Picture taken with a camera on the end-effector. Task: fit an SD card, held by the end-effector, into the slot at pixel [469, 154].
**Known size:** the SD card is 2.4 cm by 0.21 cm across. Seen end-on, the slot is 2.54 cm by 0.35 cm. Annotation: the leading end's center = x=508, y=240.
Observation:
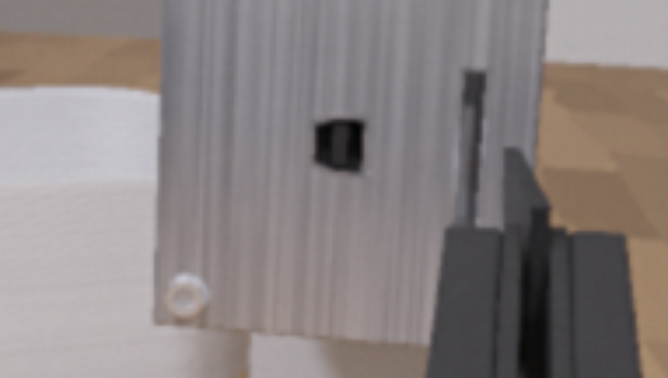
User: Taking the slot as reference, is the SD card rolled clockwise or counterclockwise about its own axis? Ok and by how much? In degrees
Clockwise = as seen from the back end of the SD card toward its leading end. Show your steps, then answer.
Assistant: Across its leading end, its midline runs from x=500, y=240 to x=517, y=240
Matched to the slot, that would run from x=500, y=240 to x=517, y=241
So it's rolled about 2° counterclockwise
Answer: counterclockwise, 2°
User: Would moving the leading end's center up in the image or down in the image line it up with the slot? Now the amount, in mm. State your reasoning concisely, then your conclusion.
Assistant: Leading end at x=508, y=240, slot at x=469, y=154
Gap along the axis ≈ 35.9 mm
Pushed straight in, it lands at x=510, y=179
Its miss has a component of 23.5 px down in the image
Scale that way ≈ 6.46 px/mm
Offset = 23.5 / 6.46 = 3.6 mm
Answer: up, 3.6 mm
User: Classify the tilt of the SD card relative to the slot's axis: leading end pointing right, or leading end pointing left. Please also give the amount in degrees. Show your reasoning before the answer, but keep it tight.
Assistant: Leading end at x=508, y=240
30 mm back along its center line: x=535, y=313
If it were straight, that would be at x=506, y=314
The difference has a component of 29.2 px right
At about 9.52 px/mm, that's 29.2 / 9.52 = 3.1 mm
Its back end leans asin(3.1 / 30) = 6° that way, so its leading end points left
Answer: left, 6°
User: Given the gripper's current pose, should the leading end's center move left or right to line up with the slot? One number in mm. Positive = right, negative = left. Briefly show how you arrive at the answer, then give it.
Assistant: Leading end at x=508, y=240, slot at x=469, y=154
Gap along the axis ≈ 35.9 mm
Pushed straight in, it lands at x=510, y=179
Its miss has a component of 41.7 px right
Scale that way ≈ 6.61 px/mm
Offset = 41.7 / 6.61 = 6.3 mm
Answer: -6.3
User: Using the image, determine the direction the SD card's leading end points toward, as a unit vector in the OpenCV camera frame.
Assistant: [-0.02, -0.16, 0.99]
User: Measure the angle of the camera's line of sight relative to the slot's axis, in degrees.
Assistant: 12°
